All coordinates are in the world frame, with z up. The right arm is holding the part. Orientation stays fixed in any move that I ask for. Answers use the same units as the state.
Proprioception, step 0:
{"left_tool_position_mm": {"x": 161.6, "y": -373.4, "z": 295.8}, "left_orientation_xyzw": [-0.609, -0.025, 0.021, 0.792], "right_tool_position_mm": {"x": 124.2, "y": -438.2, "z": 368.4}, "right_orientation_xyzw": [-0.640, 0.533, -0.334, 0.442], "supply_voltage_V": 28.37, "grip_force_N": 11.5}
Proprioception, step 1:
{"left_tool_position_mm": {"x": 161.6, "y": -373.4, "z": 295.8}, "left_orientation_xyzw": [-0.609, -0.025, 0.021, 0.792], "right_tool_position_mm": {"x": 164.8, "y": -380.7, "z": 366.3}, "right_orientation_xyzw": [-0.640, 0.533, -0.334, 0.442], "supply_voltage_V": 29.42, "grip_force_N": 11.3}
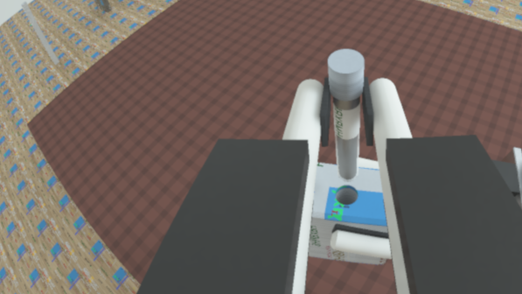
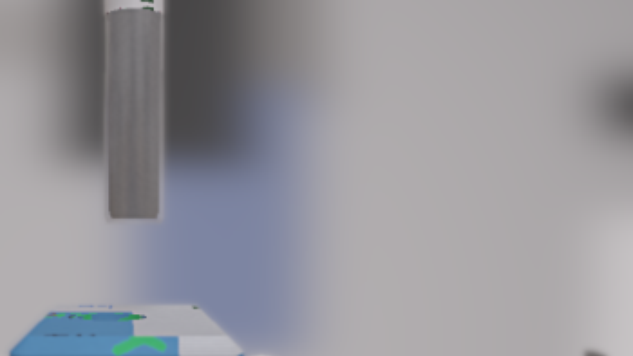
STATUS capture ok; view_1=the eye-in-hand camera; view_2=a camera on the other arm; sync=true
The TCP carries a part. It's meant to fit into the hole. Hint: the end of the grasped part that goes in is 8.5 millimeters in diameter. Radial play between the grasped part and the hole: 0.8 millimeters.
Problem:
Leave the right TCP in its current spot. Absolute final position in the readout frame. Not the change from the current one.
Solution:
{"x": 164.8, "y": -380.7, "z": 366.3}
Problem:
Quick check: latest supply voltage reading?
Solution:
29.42 V
